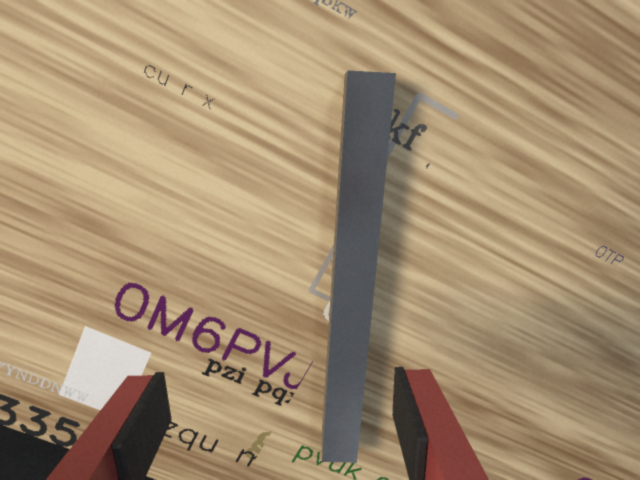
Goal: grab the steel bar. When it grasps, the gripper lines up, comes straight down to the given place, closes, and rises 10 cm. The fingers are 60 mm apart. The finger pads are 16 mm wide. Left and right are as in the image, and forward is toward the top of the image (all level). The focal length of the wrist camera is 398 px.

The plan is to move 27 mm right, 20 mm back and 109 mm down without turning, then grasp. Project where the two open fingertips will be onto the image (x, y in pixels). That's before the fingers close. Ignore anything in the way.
(291, 289) and (401, 287)

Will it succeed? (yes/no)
yes

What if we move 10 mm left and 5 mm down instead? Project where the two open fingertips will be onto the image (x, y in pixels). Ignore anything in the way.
(138, 383) and (353, 378)

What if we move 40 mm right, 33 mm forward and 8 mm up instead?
(319, 294) and (586, 289)

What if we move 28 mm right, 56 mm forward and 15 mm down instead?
(272, 175) and (501, 171)

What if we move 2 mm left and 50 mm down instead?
(209, 308) and (364, 305)

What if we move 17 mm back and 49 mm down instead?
(216, 348) and (367, 345)

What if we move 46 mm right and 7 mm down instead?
(337, 378) and (547, 373)
